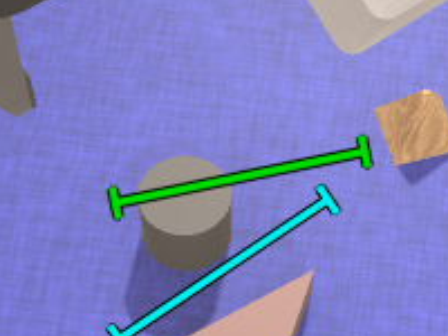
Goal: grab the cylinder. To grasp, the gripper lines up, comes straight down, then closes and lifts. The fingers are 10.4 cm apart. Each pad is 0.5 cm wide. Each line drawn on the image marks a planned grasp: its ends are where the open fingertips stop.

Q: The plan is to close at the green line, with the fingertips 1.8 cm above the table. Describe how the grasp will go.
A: It slips out as the fingers close.
